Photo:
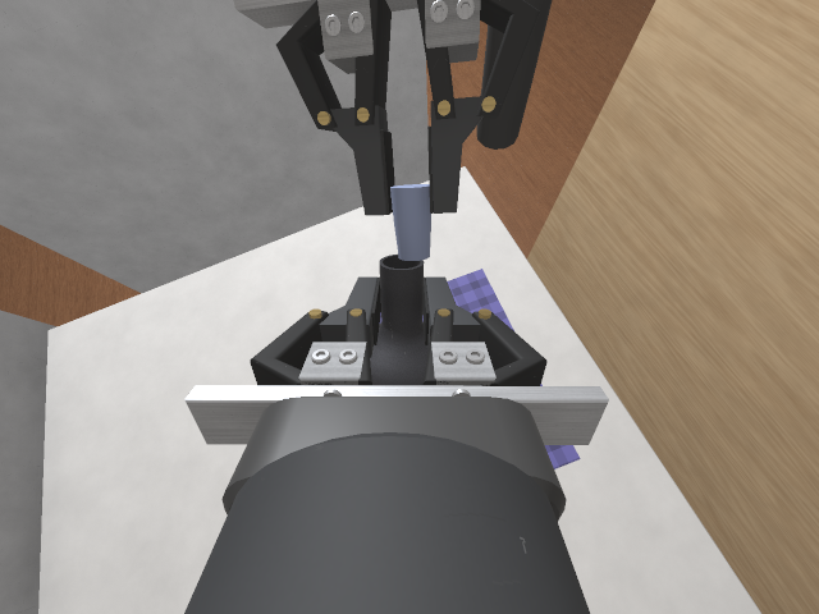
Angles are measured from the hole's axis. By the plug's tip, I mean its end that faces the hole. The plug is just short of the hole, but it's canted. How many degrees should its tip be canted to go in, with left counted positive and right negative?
+3°
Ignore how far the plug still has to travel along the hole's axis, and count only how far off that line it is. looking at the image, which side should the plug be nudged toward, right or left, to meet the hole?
left
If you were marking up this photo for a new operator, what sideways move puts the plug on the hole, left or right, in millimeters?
Left, 5.7 mm
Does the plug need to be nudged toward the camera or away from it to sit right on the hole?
Toward it
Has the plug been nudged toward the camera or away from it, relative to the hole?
Away from it
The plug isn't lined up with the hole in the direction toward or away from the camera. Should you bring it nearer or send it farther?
Nearer
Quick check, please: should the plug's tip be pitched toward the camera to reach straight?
No
